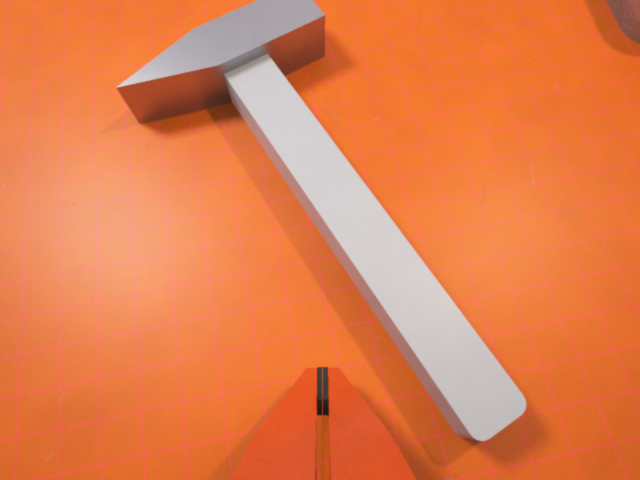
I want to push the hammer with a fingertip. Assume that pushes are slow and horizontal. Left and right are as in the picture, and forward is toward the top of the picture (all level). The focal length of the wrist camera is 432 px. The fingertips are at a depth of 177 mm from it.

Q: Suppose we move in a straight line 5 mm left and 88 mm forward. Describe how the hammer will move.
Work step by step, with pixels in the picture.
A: The push goes from (322, 374) to (311, 184).
In the picture, it goes mostly up.
The center of mass is at (252, 69).
The push's line passes right of the center of mass.
Pushing up, right of the center of mass, turns it counterclockwise.
Answer: It slides, and turns counterclockwise by about 10° (seen from above).

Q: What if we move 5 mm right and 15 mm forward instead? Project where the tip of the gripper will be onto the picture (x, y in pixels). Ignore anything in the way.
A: (335, 337)
